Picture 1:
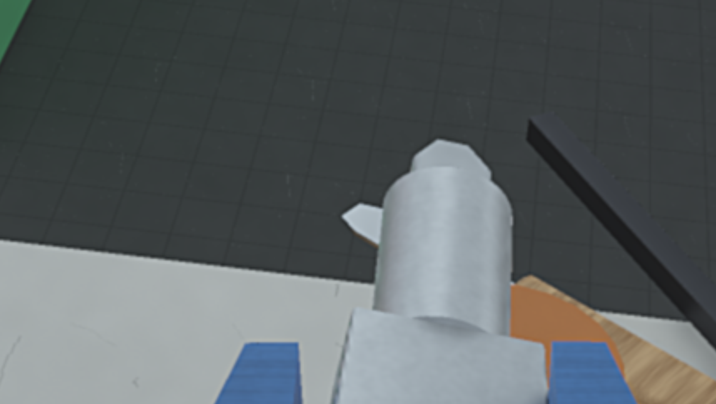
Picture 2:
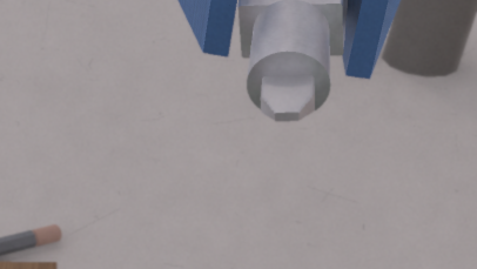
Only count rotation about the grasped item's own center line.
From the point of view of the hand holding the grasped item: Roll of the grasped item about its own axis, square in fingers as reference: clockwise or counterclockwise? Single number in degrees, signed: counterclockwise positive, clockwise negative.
-13
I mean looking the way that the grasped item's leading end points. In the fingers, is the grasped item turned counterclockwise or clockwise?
Clockwise
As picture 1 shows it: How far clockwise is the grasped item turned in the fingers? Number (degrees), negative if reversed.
+13
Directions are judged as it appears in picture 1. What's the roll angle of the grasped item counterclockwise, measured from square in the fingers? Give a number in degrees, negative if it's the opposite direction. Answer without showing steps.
-13
